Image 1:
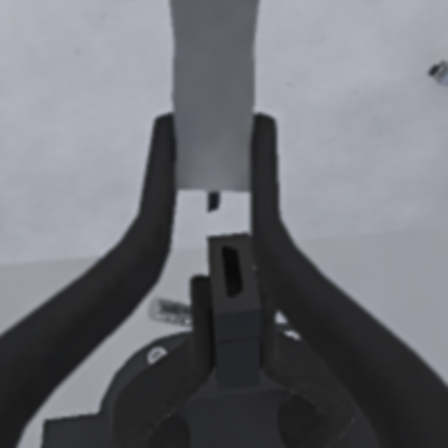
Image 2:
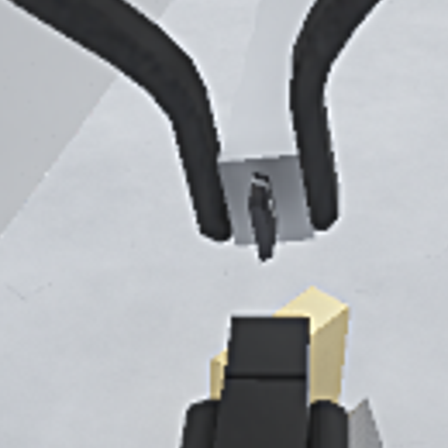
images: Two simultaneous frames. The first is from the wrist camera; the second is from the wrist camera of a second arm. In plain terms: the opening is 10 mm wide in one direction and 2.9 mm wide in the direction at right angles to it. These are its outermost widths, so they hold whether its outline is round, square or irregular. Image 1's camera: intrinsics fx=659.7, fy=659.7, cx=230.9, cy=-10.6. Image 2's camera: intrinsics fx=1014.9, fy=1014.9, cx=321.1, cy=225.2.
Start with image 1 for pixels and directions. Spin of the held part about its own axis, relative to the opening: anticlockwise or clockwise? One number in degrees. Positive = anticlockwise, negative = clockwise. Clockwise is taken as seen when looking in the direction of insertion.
-8

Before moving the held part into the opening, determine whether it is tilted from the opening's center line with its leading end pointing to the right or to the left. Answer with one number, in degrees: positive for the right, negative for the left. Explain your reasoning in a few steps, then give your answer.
Leading end at [214, 190]
30 mm back along its center line: [216, 28]
If it were straight, that would be at [208, 30]
The difference has a component of 7.4 px to the right
At about 7.98 px/mm, that's 7.4 / 7.98 = 0.9 mm
Its tail end leans asin(0.9 / 30) = 2° that way, so its leading end points to the left
Final answer: -2

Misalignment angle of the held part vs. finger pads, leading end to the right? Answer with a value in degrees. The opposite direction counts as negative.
-2

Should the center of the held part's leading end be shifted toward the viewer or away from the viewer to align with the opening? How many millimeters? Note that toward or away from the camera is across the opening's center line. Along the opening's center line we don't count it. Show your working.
Image 1: leading end at [214, 190], opening at [232, 270]
Image 2: leading end at [261, 234], opening at [272, 371]
Let g be the gap along the axis, d the offset away from image 1's camera, and s the offset to the right in image 1
s ≈ -2.5 mm
In image 1 it looks 11.2 mm out along the axis: 0.55 g + 0.83 d + 0.02 s = 11.2
In image 2 it looks 16.0 mm out along the axis: 0.68 g - 0.72 d + 0.12 s = 16.0
Solving: g = 22.5 mm, d = -1.4 mm
Final answer: Away, 1.4 mm
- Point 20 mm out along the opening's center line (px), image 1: [231, 192]
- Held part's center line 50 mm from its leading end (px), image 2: [291, 56]
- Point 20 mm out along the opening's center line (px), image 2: [281, 254]
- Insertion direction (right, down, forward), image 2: [-0.01, 0.57, -0.82]
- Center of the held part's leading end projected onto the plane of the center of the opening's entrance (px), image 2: [247, 362]
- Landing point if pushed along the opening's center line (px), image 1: [218, 278]
